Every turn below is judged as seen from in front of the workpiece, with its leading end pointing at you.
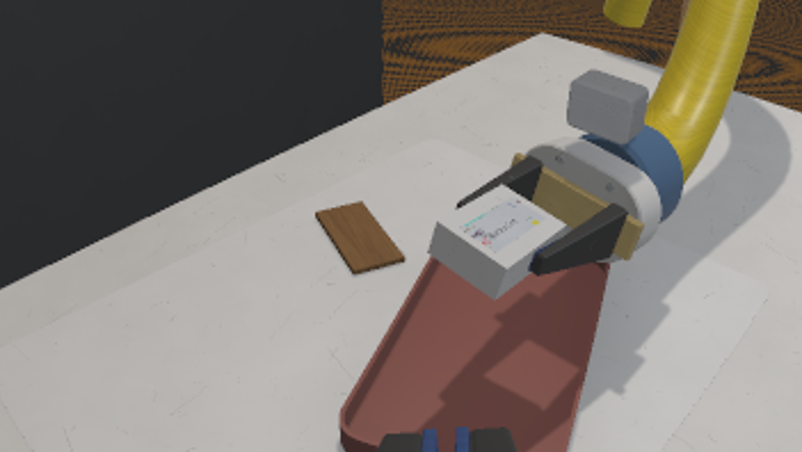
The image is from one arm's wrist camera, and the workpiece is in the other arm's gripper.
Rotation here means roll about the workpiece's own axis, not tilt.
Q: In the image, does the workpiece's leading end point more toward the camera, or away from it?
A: Toward

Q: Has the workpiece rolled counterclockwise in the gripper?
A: No
